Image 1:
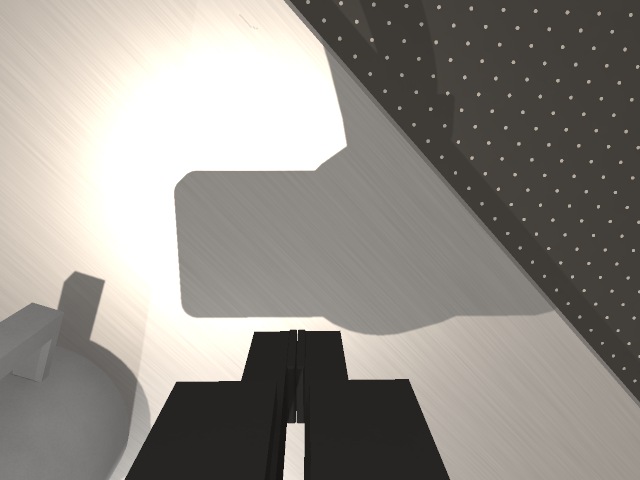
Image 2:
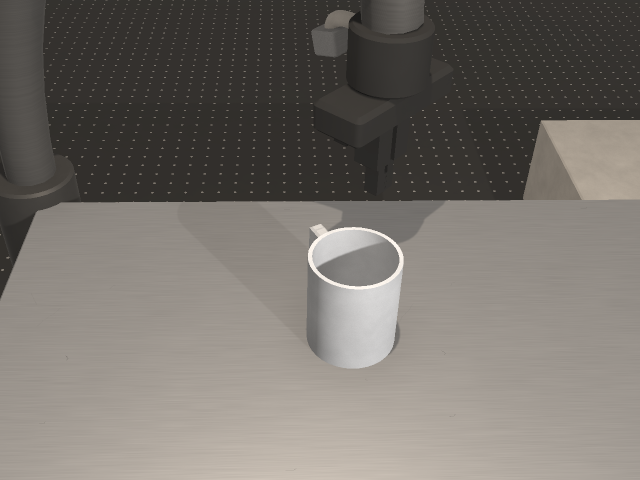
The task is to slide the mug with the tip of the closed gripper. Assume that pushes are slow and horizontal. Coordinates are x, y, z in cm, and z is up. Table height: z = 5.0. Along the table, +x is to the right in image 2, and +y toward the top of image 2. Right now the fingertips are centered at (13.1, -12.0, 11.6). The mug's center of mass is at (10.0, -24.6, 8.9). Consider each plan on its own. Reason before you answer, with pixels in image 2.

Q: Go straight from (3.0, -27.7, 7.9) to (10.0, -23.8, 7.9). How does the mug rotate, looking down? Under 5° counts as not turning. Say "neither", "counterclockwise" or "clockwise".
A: Center of mass: (348, 298)
Path: (264, 331) to (347, 300)
Looking along the push, its line passes 0.8 cm left of the center of mass.
Pushing on the left turns it clockwise.
Answer: clockwise

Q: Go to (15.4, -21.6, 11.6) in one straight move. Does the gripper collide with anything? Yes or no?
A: Path of the gripper's tip: (377, 188) to (410, 252)
Height above the table: 6.6 cm to 6.6 cm
Nothing is in the way.
Answer: No

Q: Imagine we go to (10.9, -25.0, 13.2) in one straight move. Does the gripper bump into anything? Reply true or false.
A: Path of the gripper's tip: (377, 188) to (361, 264)
Height above the table: 6.6 cm to 8.2 cm
After 8.3 cm, a finger hits the mug at (367, 229).
Answer: true
